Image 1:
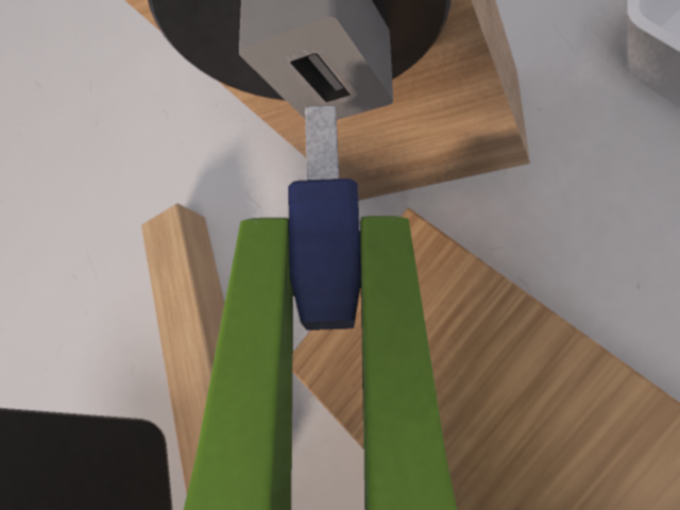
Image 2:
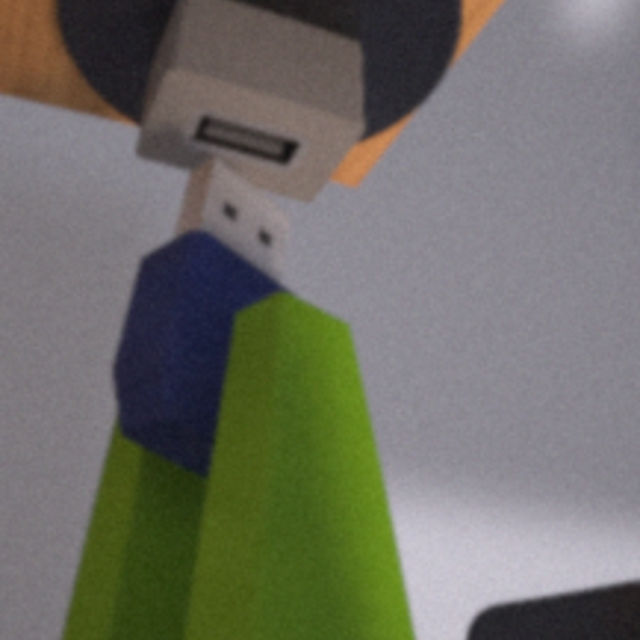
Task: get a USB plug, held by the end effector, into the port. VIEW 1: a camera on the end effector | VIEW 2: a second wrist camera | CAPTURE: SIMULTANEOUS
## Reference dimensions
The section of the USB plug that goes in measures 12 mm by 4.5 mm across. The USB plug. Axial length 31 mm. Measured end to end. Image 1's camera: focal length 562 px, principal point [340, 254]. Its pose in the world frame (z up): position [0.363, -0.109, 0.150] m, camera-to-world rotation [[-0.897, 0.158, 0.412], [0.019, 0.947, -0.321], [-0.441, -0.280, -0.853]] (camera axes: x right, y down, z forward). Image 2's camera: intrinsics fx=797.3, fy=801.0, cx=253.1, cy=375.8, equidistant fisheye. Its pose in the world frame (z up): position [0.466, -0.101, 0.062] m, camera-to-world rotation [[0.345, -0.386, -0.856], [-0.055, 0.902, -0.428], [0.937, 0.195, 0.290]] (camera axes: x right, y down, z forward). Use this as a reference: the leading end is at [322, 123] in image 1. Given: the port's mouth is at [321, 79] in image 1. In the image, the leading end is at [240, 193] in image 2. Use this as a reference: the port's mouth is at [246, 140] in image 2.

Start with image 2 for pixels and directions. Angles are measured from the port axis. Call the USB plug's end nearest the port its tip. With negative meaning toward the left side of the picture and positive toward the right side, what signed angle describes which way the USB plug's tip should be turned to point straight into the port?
-5°

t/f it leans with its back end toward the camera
true

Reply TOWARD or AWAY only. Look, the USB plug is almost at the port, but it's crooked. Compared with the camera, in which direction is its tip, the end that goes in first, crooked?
AWAY

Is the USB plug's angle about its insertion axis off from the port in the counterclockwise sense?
No.

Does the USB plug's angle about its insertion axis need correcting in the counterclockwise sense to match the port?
Yes.
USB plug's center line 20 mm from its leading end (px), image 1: [326, 248]
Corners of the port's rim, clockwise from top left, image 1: [288, 61], [316, 51], [351, 95], [326, 102]
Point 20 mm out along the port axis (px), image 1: [322, 193]
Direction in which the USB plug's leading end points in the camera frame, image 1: [-0.04, -0.97, 0.23]
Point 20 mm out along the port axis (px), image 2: [234, 283]
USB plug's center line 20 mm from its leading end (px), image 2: [211, 346]
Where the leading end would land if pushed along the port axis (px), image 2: [245, 140]
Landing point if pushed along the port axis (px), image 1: [321, 79]

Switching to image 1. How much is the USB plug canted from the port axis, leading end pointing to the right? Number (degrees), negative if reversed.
-1
